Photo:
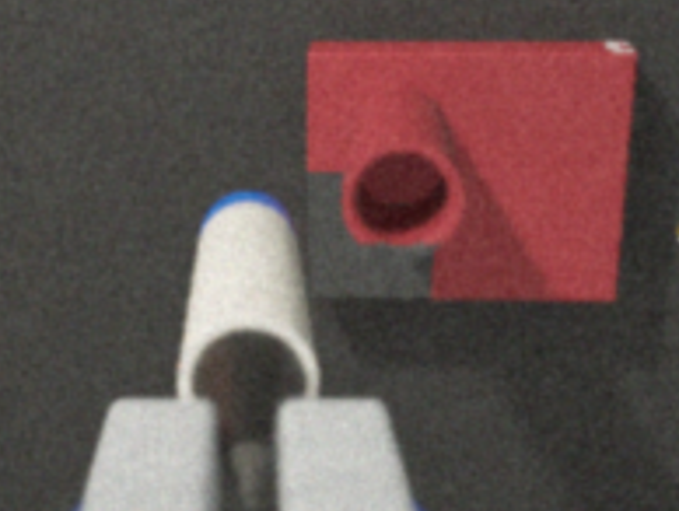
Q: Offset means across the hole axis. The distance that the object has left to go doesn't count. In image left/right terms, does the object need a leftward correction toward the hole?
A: No
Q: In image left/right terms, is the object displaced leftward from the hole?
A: Yes
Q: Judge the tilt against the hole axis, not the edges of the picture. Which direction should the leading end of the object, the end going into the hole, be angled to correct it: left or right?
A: right
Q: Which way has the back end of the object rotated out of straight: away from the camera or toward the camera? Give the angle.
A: Toward the camera, 5°
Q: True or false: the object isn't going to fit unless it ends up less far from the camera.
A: True
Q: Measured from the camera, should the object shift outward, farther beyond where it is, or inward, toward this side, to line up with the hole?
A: Inward
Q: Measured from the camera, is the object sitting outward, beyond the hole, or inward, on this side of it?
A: Outward
